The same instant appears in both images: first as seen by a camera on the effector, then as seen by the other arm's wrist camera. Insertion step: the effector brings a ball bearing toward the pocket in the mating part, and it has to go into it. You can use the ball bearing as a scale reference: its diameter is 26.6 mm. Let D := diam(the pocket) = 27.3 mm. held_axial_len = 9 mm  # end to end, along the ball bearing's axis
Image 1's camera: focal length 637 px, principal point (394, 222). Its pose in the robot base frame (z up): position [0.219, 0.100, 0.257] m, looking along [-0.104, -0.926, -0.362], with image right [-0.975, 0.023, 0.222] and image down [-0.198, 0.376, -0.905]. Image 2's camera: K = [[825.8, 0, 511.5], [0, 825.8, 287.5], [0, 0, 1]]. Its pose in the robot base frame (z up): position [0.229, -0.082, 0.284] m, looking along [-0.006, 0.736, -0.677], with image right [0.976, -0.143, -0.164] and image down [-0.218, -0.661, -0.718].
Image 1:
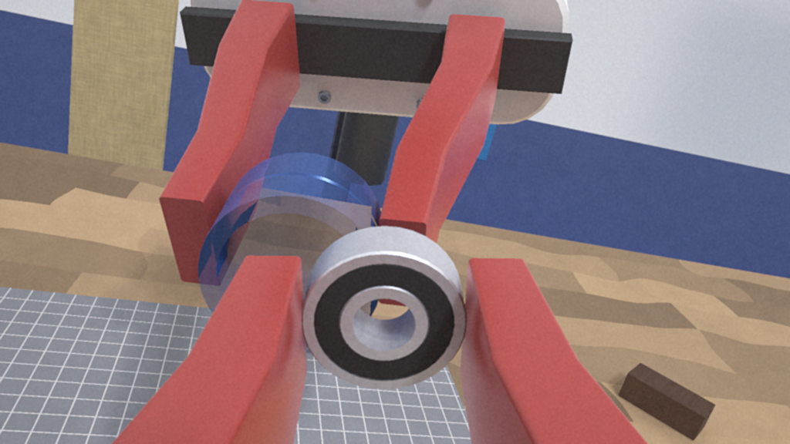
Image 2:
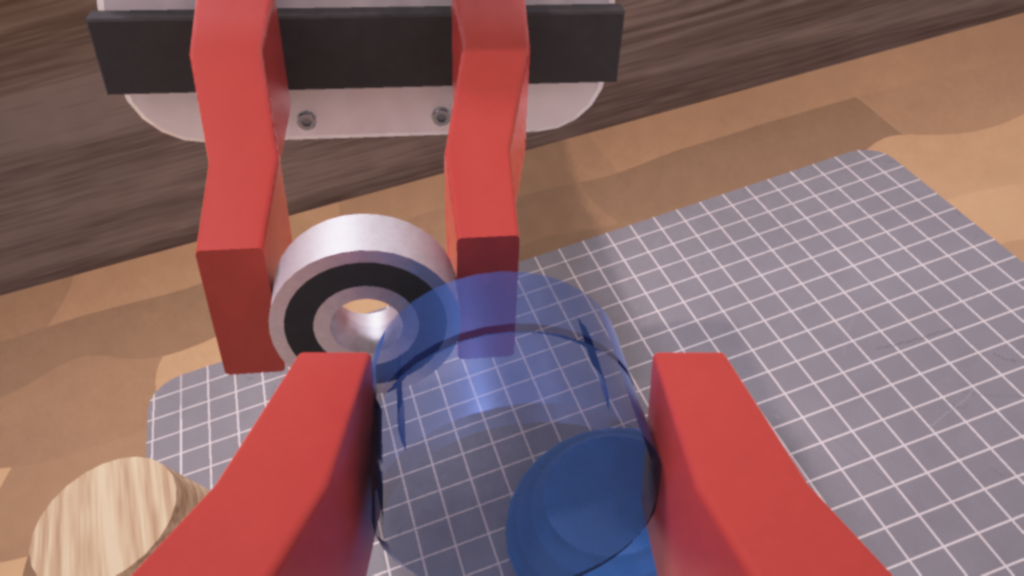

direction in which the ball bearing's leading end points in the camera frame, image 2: [0.13, 0.62, -0.78]
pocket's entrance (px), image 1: (290, 279)
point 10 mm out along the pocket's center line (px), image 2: (488, 323)
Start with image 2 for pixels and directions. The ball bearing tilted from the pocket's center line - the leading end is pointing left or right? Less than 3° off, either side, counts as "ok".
ok
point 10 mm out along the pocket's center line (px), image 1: (282, 309)
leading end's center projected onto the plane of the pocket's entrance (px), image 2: (366, 368)
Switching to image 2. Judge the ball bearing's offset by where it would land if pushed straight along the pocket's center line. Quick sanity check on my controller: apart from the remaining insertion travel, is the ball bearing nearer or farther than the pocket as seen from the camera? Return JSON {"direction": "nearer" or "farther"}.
{"direction": "nearer"}
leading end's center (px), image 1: (384, 295)
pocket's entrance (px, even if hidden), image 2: (496, 370)
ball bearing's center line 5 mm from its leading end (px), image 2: (366, 304)
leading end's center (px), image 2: (366, 327)
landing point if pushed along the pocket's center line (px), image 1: (384, 270)
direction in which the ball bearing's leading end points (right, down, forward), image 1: [-0.01, -0.43, 0.90]
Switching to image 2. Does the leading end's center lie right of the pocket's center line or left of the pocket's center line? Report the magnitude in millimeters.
17.4 mm left
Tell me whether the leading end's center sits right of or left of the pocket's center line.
left
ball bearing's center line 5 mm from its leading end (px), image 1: (384, 311)
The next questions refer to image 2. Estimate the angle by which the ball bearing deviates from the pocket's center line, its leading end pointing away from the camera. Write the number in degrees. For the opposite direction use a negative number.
0
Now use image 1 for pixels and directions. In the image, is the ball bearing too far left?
No
